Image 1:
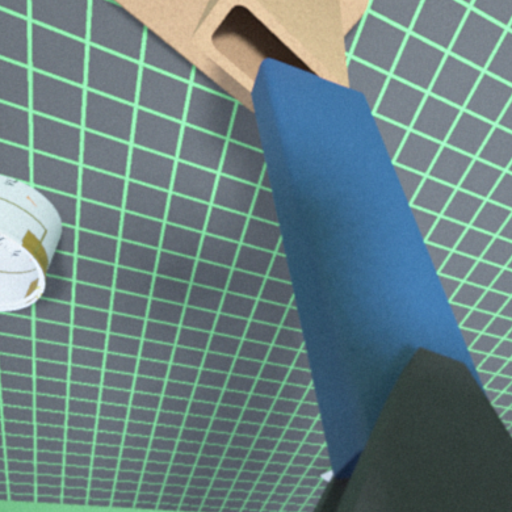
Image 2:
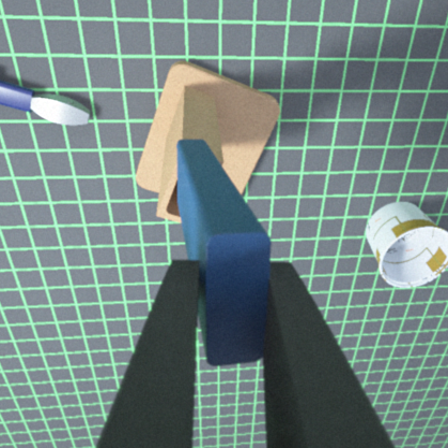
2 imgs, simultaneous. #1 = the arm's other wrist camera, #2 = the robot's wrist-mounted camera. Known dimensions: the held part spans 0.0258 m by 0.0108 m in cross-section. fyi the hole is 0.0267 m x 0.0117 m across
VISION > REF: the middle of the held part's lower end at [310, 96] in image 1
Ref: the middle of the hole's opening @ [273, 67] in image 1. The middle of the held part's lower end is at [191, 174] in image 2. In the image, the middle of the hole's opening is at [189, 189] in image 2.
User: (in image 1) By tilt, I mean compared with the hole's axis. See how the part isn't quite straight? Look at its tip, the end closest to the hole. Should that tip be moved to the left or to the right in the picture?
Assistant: Right
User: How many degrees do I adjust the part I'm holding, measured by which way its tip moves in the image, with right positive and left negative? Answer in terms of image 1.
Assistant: 12°
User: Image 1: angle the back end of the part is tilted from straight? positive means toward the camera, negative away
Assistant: -8°
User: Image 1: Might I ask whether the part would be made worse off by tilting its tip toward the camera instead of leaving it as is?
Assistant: Yes
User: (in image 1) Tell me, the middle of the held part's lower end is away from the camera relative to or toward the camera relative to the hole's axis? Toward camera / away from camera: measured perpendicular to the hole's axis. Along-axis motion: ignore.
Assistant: Away
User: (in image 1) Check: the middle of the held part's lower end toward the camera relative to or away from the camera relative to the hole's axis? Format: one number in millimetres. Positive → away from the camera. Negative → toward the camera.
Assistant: 3.3
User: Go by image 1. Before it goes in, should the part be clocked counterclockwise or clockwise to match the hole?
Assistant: clockwise
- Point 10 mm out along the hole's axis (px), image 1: [271, 84]
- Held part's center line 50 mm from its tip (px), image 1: [360, 255]
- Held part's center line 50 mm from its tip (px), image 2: [208, 221]
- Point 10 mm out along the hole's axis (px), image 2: [189, 203]
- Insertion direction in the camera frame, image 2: [-0.11, -0.54, 0.83]
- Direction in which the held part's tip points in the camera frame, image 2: [-0.20, -0.33, 0.92]
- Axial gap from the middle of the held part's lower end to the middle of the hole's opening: 4.5 mm
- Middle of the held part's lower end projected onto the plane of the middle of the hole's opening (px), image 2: [191, 168]
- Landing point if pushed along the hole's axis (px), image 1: [310, 89]
